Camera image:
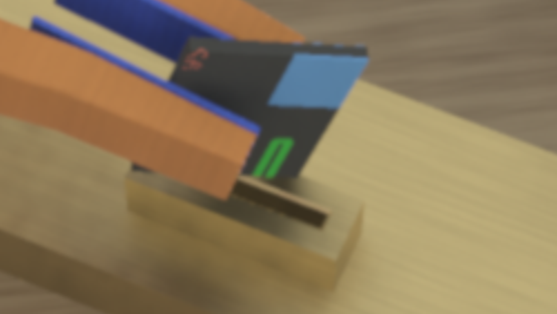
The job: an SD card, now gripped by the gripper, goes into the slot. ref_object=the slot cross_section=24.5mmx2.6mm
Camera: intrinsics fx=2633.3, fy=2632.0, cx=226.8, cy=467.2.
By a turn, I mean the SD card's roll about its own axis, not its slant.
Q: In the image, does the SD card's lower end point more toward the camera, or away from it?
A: Away
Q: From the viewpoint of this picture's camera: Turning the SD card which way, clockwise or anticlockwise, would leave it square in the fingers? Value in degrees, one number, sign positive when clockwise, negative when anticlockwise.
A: 29
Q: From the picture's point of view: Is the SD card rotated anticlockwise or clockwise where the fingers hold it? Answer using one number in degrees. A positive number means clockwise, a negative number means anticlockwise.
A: -29
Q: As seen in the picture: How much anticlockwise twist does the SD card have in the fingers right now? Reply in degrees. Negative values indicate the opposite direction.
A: 29
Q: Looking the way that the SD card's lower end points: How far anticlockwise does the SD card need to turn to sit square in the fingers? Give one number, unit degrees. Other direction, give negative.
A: -29
